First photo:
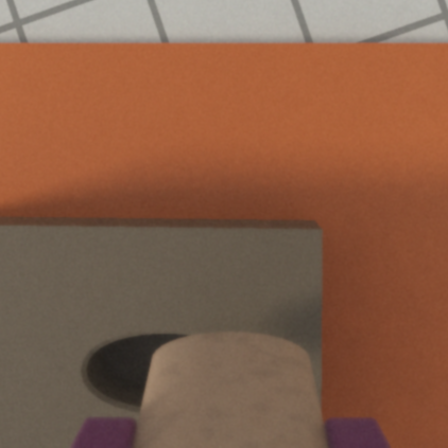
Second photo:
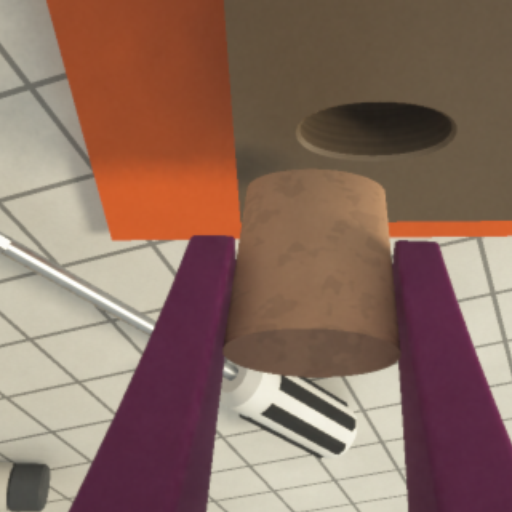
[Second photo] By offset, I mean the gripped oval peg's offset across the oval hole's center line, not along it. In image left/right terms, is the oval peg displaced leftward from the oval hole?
Yes
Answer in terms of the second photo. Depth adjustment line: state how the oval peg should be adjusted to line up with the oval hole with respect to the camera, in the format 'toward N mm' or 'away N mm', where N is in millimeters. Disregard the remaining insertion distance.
toward 2.9 mm
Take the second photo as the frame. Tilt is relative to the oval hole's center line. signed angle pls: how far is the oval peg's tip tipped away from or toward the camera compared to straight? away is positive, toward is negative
+13°
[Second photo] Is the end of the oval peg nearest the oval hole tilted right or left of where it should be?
right
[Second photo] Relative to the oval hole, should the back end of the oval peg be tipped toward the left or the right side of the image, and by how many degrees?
Toward the right side, 2 degrees
